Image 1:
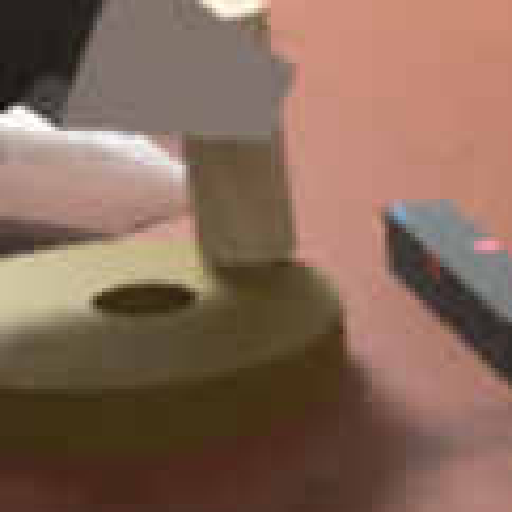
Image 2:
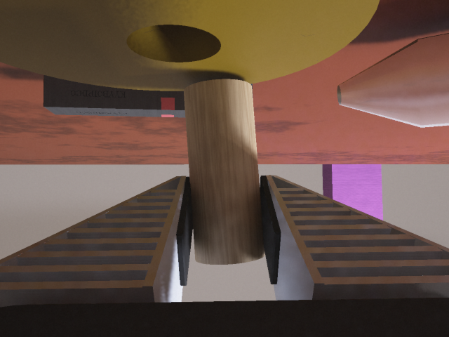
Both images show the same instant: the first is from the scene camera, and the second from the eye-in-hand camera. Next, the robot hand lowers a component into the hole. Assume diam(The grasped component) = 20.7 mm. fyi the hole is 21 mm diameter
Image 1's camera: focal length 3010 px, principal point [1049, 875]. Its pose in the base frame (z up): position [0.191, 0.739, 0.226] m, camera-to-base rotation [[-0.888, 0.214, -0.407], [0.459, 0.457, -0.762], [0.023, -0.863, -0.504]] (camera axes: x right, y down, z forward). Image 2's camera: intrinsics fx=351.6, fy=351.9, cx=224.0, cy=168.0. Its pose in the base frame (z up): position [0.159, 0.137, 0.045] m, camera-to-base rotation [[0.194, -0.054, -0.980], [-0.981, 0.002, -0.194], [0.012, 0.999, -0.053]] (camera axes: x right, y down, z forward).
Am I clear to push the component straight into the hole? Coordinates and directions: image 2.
No. Swing the component's back end 4° to the left, pivoting on its tip. Move the component 11 mm to the left and 27 mm toward the viewer. Then guide it straight in.
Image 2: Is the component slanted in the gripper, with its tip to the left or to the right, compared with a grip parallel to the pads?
Left
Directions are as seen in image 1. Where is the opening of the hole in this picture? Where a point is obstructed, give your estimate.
[144, 298]
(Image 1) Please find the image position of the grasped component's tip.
[247, 250]
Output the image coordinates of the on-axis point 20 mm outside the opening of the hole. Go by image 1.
[131, 203]
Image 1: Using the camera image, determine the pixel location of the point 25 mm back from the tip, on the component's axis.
[231, 131]
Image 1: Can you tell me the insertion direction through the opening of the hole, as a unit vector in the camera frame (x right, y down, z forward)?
[-0.02, 0.86, 0.50]
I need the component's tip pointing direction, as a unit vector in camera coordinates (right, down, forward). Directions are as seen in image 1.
[0.01, 0.89, 0.46]
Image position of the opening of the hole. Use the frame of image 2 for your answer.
[174, 45]
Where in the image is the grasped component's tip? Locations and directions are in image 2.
[217, 89]
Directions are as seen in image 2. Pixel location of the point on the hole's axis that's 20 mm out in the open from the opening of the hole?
[175, 133]
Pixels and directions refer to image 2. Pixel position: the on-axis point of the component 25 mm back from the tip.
[223, 171]
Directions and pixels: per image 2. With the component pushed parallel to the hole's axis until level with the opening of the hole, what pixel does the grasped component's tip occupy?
[217, 81]
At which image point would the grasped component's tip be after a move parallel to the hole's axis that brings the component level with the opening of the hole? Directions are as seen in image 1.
[248, 261]
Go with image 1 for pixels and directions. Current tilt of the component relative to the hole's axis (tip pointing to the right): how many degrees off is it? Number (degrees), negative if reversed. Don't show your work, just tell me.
+1
